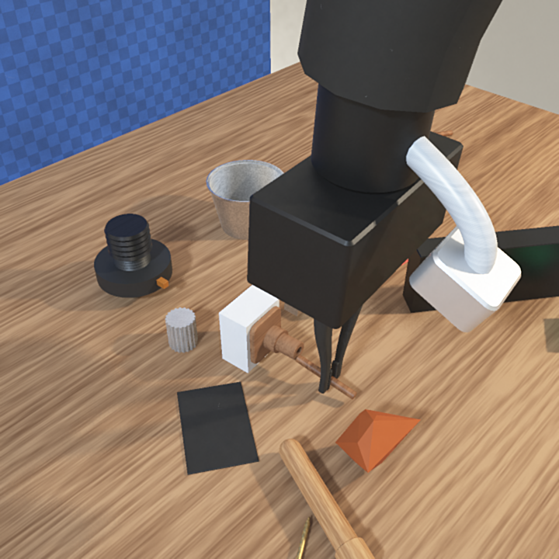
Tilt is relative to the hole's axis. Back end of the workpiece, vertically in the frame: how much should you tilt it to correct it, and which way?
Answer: 6°, up

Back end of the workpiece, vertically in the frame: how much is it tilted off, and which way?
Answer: 6°, down

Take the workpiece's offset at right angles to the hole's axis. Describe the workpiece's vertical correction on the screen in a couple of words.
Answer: Move it up

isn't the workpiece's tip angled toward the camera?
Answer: yes

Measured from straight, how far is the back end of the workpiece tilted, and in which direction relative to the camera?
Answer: 11°, away from the camera
